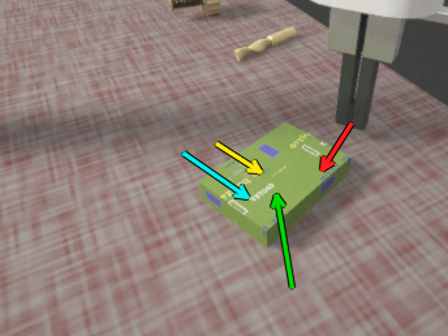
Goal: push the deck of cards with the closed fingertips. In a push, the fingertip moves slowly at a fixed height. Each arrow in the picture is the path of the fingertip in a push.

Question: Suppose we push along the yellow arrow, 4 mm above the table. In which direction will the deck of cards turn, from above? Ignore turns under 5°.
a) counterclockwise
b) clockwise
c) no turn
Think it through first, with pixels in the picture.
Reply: The push goes from [217, 144] to [260, 171].
In the picture, it goes mostly right.
The center of mass is at [277, 177]. Projected to the push's height, it's at [277, 182].
The push's line passes through the center of mass.
Pushing right, through the center of mass, slides it with almost no turn.
Answer: c
